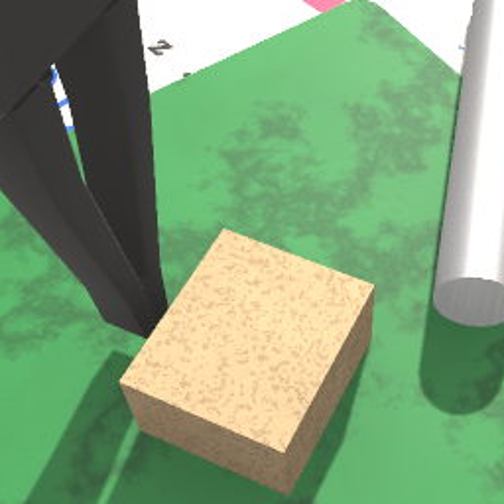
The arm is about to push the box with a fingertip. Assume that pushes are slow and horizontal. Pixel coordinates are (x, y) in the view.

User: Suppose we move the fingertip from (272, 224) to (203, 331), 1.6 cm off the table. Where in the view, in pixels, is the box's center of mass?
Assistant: (255, 358)

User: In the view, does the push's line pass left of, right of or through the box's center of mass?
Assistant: Left of it

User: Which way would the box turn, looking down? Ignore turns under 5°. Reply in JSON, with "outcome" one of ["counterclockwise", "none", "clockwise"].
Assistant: {"outcome": "counterclockwise"}
